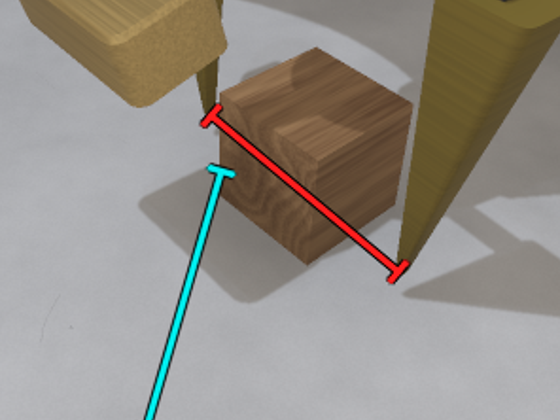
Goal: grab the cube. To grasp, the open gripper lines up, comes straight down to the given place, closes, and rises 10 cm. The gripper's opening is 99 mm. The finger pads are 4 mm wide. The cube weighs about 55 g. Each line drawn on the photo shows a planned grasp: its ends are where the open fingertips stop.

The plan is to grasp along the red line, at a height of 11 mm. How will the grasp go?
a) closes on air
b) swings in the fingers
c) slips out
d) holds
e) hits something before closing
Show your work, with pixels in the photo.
Open fingertips: (211, 115) and (398, 271)
Way in: clear.
The fingers overlap it by 34 mm from their tips.
Width at the pads: 45 mm
Once gripped, the pads press on it head-on.
Weight: about 55 g
Center of mass: (311, 151), 7 mm horizontally from the middle of where it's gripped
The pads can hold that.
Answer: d
